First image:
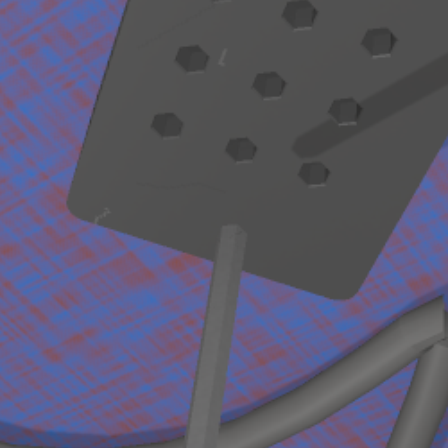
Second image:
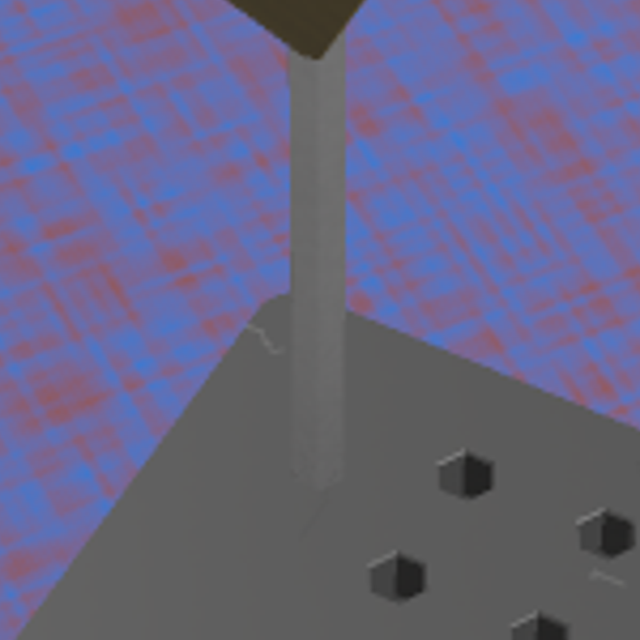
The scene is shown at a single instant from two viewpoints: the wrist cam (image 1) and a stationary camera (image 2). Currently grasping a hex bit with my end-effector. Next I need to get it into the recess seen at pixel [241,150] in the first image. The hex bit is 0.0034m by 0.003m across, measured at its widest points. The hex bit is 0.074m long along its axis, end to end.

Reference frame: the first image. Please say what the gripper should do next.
Move the hex bit 4.9 mm to the near side. Then guide it straight in.

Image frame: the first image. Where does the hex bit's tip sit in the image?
(232, 233)

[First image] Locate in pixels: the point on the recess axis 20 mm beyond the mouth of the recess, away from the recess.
(223, 265)

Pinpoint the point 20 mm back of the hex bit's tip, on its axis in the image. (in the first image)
(213, 359)

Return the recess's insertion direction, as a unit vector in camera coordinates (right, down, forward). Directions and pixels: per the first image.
[0.13, -0.73, 0.68]

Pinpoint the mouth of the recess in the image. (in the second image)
(397, 577)

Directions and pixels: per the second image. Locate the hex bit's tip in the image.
(318, 470)

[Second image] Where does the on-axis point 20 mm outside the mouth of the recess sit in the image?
(403, 362)

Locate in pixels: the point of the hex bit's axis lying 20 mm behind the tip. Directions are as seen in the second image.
(317, 240)

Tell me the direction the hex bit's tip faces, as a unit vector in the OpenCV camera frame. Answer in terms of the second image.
[-0.03, 0.61, 0.79]

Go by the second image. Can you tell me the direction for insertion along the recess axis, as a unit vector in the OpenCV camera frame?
[-0.03, 0.61, 0.79]

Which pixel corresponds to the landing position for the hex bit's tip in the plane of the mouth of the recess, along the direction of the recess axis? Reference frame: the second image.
(317, 565)

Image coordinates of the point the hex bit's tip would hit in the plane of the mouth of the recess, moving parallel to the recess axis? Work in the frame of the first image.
(240, 183)

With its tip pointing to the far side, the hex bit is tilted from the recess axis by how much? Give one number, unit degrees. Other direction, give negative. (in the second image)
0
